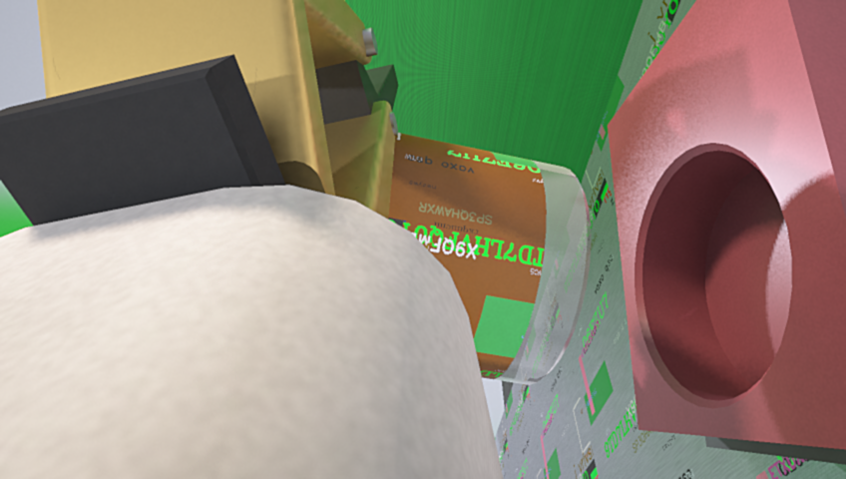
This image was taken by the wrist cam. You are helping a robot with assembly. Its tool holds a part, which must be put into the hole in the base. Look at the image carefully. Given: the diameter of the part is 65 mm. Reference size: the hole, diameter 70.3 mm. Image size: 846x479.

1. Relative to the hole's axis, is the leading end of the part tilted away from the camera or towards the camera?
Away

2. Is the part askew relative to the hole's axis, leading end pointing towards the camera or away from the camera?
Away

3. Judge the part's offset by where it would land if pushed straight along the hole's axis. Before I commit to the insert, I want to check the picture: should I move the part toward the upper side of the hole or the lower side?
Move it toward the upper side in the picture.

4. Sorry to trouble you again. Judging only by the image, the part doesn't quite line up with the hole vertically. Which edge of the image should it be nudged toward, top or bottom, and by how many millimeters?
Top, 2.5 mm

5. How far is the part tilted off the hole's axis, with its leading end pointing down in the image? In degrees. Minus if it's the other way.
8

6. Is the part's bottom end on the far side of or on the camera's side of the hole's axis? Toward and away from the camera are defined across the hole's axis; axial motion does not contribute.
Far side

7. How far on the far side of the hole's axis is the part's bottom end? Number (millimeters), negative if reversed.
6.8
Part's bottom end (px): (542, 274)
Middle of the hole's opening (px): (692, 273)
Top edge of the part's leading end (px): (558, 176)
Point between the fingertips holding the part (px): (391, 212)
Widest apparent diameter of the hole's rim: 249 px
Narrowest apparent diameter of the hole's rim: 147 px
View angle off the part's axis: 70°
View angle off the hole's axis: 60°
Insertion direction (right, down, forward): [1.00, 0.04, 0.02]
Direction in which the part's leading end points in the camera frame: [0.98, 0.18, 0.10]
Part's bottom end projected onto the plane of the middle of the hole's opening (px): (679, 280)
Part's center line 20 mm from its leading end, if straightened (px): (476, 272)
